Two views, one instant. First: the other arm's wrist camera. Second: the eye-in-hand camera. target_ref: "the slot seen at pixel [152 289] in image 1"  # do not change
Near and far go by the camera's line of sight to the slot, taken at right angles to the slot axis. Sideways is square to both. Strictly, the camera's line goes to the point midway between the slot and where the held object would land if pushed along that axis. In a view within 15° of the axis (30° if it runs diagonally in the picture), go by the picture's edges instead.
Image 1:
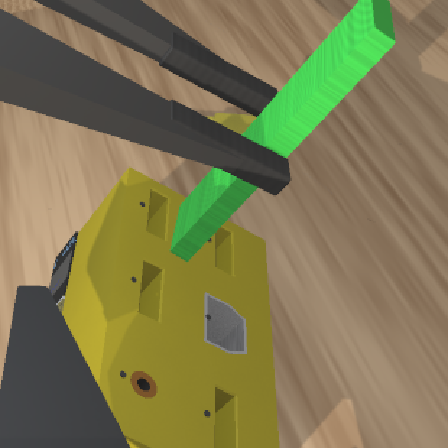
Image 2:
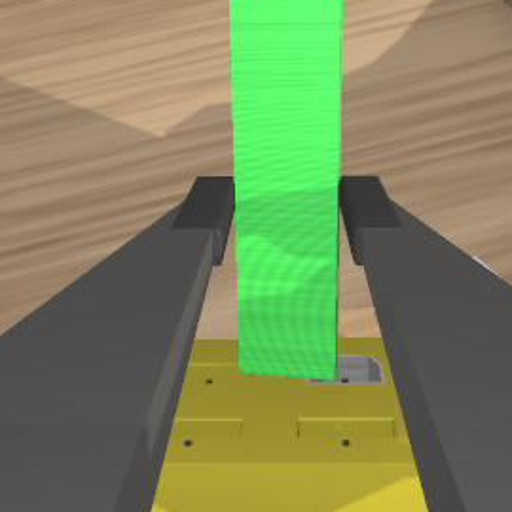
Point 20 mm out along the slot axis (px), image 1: [187, 250]
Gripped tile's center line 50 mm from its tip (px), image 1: [281, 125]
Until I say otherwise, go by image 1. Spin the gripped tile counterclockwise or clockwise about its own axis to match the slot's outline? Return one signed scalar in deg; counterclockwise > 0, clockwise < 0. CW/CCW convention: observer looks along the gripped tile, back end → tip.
5
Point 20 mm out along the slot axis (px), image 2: [343, 354]
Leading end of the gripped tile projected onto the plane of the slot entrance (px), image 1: [157, 262]
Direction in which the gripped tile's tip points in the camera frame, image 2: [0.01, 0.96, 0.26]
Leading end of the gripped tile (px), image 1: [183, 233]
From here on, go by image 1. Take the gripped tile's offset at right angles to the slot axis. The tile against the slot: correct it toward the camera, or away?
toward the camera
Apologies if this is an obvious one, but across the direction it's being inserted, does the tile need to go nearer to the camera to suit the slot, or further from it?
nearer
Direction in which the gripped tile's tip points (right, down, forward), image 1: [-0.49, 0.61, 0.62]
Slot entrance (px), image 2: [345, 426]
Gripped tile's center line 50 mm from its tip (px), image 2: [287, 173]
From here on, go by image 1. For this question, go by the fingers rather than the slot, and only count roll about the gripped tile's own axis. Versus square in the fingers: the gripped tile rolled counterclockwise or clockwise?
Clockwise
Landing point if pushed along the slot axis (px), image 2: [291, 424]
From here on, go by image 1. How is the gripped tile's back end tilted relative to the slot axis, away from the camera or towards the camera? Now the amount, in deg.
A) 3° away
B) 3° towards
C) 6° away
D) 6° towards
B
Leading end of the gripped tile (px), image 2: [288, 370]
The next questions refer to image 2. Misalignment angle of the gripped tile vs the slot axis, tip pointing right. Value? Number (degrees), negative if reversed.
-3
